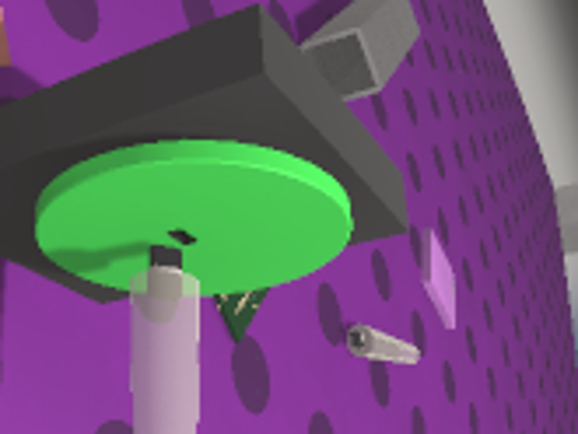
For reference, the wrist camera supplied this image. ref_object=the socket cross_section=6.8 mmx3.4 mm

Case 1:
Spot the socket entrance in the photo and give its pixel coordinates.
(182, 237)

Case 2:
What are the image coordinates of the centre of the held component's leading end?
(165, 248)

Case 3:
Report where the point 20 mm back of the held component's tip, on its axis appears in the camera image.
(165, 352)

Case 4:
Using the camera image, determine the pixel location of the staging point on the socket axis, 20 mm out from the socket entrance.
(183, 341)

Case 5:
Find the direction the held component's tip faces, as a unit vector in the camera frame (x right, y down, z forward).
[0.00, -0.96, 0.27]

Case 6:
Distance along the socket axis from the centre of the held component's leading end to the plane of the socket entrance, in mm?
1.0 mm

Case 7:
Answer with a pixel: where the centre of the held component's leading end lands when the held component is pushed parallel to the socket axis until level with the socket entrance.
(165, 244)

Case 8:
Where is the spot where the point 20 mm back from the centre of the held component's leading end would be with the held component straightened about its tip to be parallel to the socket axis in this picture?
(165, 351)

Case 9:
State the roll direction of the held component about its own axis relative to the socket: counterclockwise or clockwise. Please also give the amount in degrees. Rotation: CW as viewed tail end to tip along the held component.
Unclear from this view: probably between 9° counterclockwise and 59° counterclockwise. I'd look again from closer, or from another side.

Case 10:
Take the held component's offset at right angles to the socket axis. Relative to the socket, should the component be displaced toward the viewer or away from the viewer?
Toward the viewer

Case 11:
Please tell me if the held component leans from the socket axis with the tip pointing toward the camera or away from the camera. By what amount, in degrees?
1° toward

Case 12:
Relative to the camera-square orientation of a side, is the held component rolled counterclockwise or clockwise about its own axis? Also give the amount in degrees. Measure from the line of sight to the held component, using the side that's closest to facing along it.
Can't tell exactly from this view: somewhere between 66° clockwise and 16° clockwise. A closer look or another angle would help.
